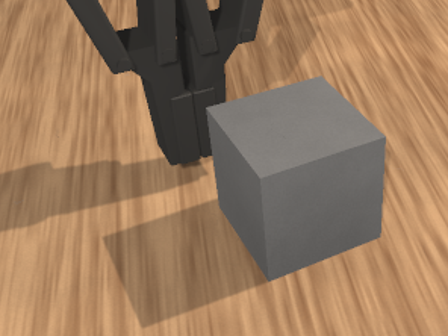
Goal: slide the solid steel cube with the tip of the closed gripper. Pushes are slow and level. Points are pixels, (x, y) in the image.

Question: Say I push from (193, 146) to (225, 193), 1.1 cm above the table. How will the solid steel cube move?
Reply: It slides, and turns counterclockwise by about 15° (seen from above).
